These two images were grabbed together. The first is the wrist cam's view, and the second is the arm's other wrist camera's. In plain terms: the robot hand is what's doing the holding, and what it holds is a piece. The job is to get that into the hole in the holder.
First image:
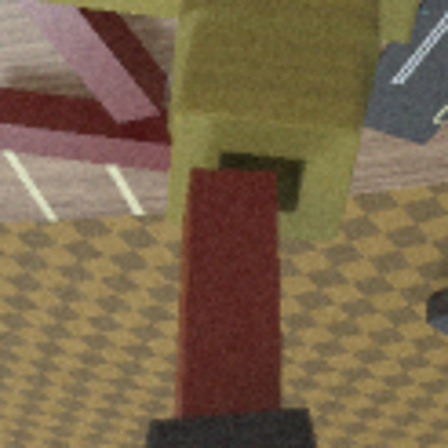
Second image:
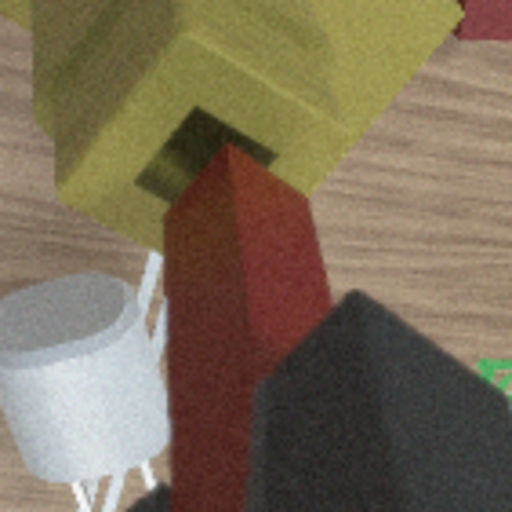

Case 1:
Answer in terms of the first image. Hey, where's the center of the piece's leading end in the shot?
[228, 196]
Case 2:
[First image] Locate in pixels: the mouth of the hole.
[259, 182]
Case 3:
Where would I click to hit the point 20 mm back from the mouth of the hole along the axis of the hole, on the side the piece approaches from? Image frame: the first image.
[239, 318]
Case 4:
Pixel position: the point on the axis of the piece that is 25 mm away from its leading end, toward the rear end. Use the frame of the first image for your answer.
[226, 377]
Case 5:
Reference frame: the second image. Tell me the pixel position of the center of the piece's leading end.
[235, 207]
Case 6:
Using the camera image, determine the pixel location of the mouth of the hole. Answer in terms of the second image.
[206, 169]
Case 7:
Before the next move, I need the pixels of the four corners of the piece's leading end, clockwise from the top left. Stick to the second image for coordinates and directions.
[227, 141], [308, 197], [243, 268], [162, 215]
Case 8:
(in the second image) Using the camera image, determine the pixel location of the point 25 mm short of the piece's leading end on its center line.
[256, 367]
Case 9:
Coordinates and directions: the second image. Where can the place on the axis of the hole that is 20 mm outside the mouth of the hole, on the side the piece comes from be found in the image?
[239, 298]
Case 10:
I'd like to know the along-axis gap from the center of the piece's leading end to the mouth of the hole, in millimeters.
3 mm
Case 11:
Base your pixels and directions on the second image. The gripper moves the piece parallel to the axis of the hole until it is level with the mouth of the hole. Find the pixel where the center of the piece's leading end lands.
[230, 188]
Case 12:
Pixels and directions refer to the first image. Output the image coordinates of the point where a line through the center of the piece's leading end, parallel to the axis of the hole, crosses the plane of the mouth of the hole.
[231, 176]
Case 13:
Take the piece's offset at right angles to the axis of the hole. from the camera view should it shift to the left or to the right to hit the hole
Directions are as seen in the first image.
to the right
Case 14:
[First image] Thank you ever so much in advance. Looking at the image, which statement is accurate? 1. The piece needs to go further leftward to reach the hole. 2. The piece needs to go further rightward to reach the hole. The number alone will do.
2
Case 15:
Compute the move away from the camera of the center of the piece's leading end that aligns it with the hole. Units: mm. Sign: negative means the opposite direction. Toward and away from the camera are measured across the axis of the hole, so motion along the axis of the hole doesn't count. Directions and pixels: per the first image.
1
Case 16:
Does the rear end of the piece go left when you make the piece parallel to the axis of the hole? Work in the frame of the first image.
Yes
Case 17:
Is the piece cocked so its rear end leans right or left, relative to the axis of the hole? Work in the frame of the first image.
Right
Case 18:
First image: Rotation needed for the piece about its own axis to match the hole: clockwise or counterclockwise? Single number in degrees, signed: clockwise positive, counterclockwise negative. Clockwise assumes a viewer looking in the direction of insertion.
-2
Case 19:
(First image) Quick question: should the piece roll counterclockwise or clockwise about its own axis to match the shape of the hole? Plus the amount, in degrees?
Counterclockwise, 2°
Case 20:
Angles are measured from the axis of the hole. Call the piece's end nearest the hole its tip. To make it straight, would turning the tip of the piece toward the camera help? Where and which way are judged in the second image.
Yes
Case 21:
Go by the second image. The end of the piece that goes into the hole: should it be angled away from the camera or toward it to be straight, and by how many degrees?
Toward the camera, 5°
